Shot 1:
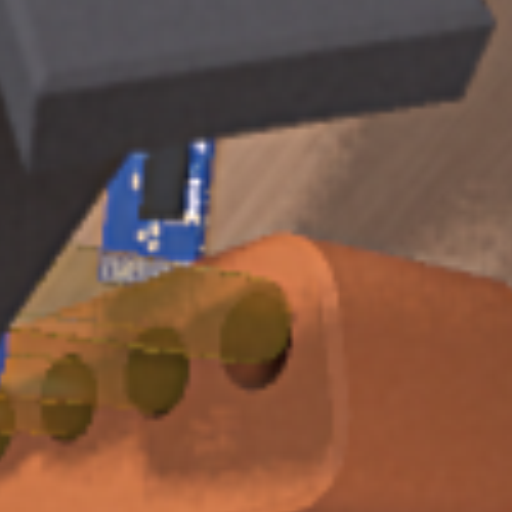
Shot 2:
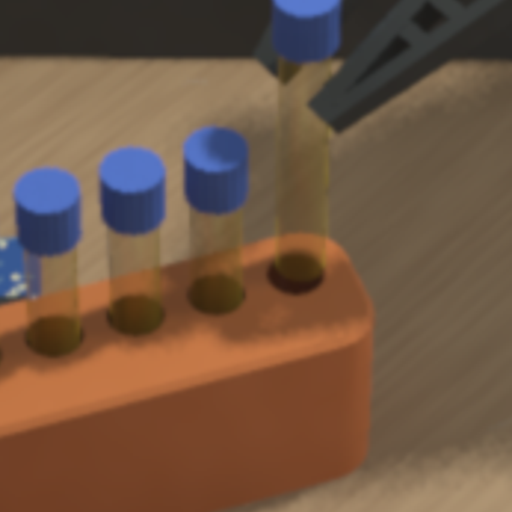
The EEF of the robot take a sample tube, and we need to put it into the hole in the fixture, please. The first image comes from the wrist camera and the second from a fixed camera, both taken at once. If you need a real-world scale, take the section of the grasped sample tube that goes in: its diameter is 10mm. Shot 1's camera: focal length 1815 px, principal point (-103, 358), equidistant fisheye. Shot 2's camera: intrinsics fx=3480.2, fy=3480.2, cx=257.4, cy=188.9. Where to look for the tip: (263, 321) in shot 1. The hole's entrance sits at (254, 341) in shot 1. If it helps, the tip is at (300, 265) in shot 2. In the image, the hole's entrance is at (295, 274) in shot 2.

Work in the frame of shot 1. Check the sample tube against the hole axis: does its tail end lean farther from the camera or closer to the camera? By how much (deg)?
0°

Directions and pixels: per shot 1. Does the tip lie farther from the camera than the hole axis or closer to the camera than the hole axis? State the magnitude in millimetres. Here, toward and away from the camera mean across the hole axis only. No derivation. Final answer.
1.0 mm closer
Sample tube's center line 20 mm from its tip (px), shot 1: (136, 301)
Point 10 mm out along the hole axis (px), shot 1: (193, 332)
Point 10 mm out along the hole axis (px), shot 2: (296, 238)
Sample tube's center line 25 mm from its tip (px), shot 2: (302, 174)
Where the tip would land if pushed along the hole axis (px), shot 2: (300, 265)
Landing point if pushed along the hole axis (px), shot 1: (264, 321)

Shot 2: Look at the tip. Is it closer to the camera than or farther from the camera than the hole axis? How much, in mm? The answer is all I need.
2.4 mm farther

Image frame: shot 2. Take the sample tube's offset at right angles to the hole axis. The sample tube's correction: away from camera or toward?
Toward the camera.
